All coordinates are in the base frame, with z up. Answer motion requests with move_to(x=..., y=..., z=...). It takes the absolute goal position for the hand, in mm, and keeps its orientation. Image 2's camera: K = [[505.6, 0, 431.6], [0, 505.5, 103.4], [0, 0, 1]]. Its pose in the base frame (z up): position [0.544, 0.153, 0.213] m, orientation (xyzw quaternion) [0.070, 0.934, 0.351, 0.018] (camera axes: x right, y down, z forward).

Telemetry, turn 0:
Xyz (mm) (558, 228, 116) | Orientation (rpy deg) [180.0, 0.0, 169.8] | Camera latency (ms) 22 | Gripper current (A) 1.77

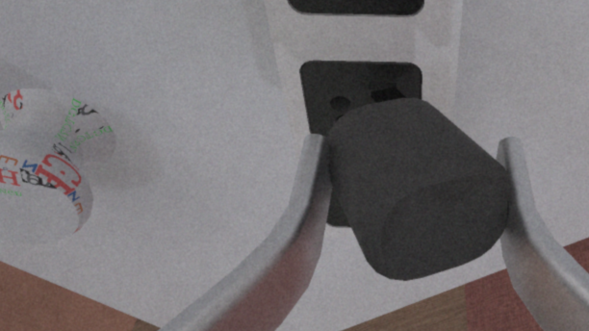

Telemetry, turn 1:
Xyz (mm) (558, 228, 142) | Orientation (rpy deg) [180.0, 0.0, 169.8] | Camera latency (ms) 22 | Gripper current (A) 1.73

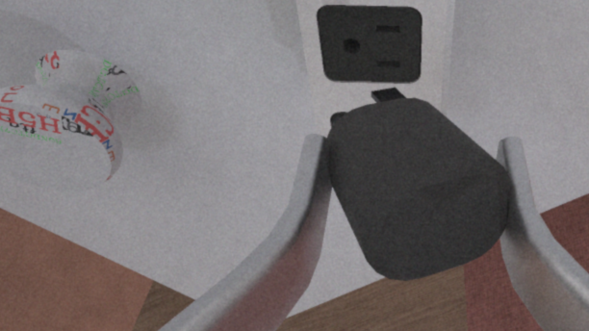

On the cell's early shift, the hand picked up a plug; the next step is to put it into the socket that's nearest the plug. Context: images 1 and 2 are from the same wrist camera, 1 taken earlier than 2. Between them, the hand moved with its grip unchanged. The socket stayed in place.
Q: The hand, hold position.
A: move_to(x=558, y=228, z=142)
